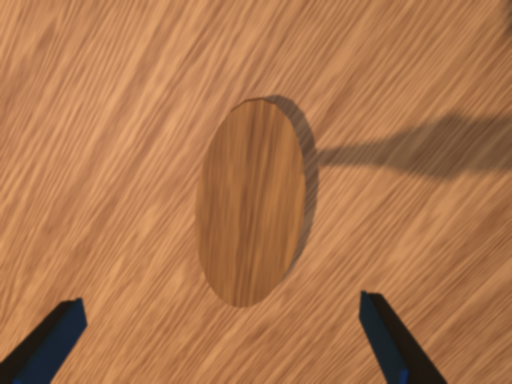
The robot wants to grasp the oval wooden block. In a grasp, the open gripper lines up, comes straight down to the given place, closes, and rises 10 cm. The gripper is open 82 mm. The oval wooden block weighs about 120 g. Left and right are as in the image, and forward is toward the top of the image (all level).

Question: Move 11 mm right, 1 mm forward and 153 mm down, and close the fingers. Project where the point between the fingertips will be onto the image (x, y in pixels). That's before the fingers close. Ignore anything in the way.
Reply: (254, 170)

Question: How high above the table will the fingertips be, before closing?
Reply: 13 mm

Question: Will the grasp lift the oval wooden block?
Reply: Yes.

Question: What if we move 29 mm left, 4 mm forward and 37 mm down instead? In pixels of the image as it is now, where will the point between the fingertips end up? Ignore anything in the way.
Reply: (157, 240)

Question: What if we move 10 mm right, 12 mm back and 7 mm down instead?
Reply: (257, 326)

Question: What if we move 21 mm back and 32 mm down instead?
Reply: (230, 301)

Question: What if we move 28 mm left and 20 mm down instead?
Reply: (148, 272)
